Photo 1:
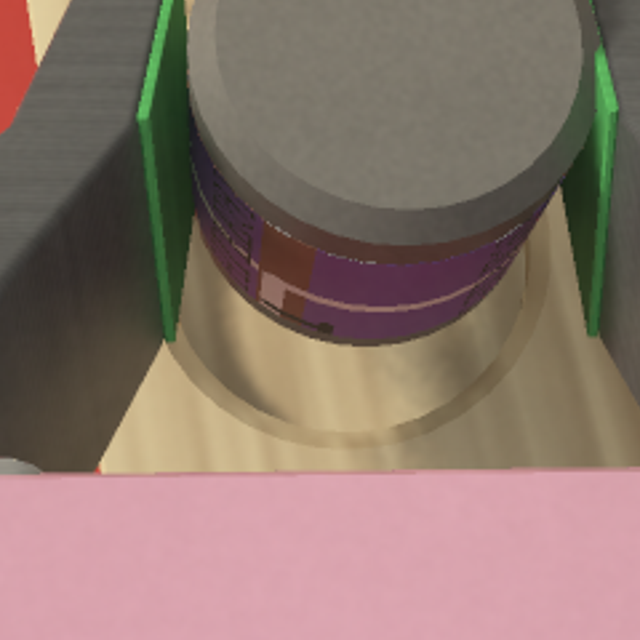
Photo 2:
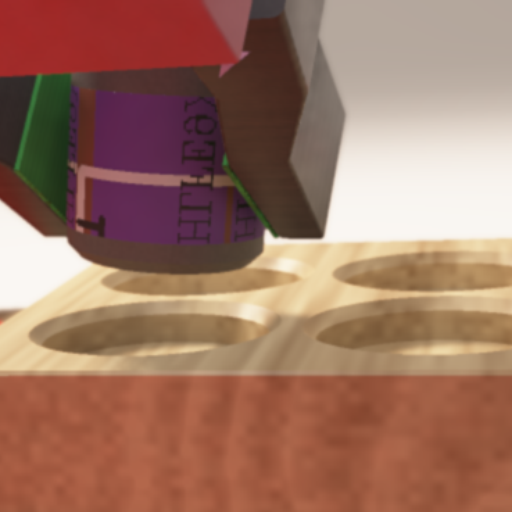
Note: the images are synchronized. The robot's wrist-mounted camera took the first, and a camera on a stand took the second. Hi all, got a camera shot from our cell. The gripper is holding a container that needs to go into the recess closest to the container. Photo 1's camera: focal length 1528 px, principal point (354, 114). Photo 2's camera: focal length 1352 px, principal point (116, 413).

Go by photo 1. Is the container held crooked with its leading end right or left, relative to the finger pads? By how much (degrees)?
Left, 6°
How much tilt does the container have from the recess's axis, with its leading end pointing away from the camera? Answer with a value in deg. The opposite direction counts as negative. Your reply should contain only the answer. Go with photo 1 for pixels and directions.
-1
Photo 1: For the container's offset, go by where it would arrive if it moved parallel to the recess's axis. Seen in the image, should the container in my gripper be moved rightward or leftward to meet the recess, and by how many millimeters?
Leftward, 2 mm
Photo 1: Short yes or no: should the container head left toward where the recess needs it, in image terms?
Yes
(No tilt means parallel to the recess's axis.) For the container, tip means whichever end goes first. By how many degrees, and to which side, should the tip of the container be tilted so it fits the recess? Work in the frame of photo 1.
6° to the right
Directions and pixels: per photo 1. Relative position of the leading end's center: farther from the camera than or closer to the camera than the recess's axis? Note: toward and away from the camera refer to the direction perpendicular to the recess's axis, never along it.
Farther
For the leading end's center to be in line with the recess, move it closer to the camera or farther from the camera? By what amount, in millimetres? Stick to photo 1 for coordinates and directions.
Closer, 2 mm
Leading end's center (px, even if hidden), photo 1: (359, 188)
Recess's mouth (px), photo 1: (346, 243)
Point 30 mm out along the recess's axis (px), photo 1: (337, 136)
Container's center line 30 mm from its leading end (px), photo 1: (396, 50)
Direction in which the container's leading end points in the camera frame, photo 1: [-0.09, 0.39, 0.92]
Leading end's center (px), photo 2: (164, 256)
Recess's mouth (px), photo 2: (154, 325)
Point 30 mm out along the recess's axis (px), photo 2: (142, 135)
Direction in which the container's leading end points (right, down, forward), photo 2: [-0.04, 0.95, 0.30]
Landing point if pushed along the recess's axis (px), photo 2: (168, 323)
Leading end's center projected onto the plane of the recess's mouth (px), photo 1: (361, 223)
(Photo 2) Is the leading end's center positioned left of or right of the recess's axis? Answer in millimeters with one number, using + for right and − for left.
2
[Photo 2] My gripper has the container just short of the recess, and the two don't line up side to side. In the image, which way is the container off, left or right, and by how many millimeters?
Right, 2 mm
